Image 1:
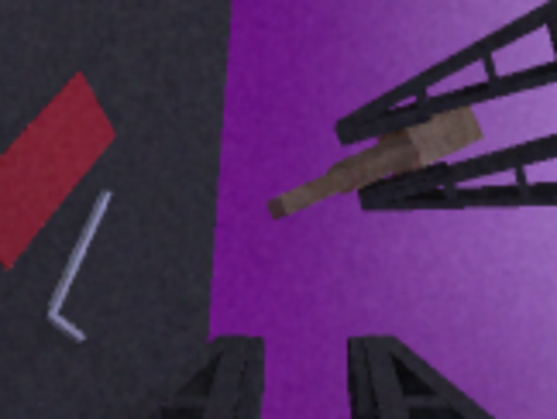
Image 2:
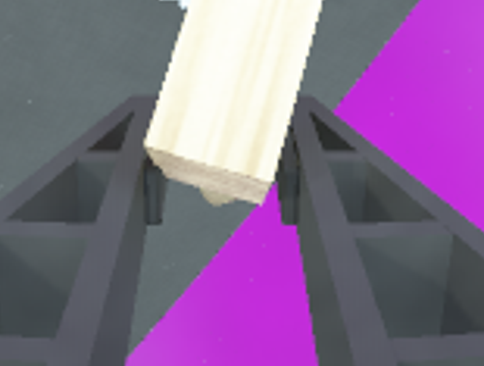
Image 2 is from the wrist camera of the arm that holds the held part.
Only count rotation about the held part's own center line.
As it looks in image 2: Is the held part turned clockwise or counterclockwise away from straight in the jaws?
Clockwise
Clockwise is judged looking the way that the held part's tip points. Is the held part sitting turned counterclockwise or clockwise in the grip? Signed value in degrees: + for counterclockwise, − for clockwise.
-16
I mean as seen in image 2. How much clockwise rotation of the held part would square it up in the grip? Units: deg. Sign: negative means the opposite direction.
-16
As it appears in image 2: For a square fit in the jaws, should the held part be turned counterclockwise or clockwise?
Counterclockwise
